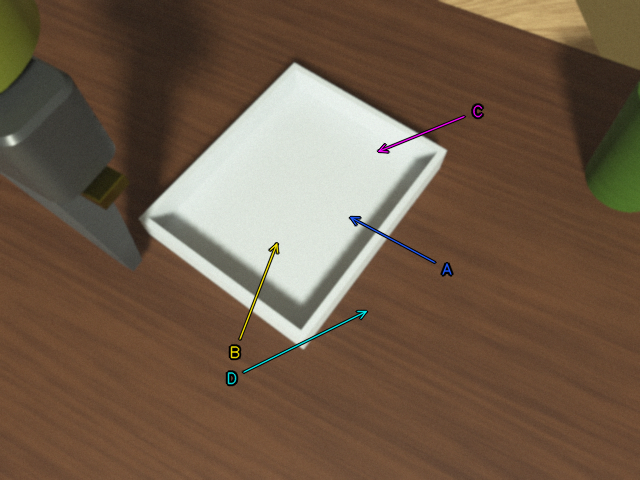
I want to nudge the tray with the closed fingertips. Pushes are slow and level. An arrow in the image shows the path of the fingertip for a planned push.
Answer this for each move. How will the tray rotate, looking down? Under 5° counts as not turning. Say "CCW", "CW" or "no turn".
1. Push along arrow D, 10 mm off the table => CCW
